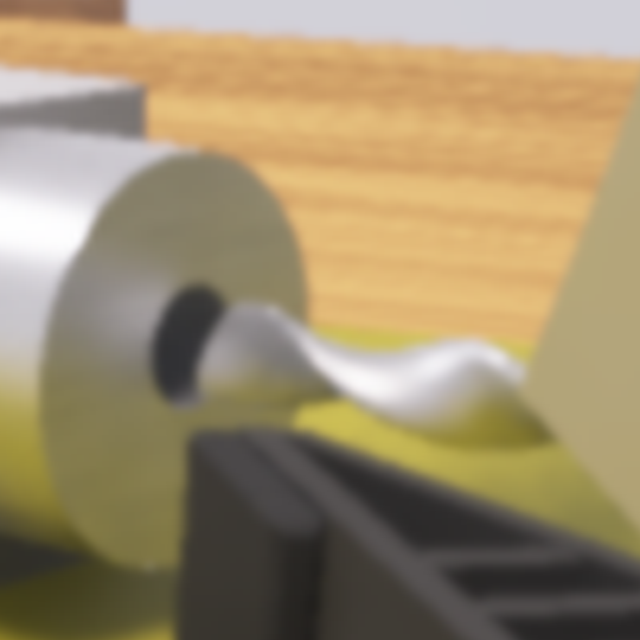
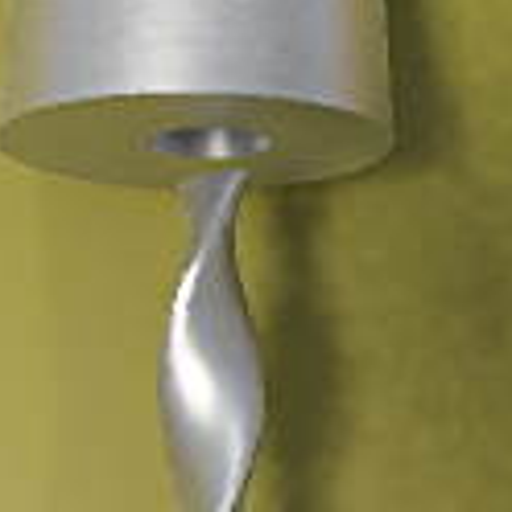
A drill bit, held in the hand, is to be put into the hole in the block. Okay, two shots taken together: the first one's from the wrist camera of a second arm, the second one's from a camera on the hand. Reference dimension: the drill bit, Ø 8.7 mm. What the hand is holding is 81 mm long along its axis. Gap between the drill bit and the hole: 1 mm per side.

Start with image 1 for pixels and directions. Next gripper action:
It's lined up and straight, so push it straight in.
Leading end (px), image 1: (222,349)
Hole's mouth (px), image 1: (192,346)
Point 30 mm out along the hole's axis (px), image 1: (482,400)
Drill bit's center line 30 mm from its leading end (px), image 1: (517,403)
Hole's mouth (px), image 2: (208,143)
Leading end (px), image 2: (212,179)
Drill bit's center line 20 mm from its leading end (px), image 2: (210,449)
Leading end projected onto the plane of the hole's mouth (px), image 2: (213,143)
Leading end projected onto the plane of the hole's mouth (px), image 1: (195,344)
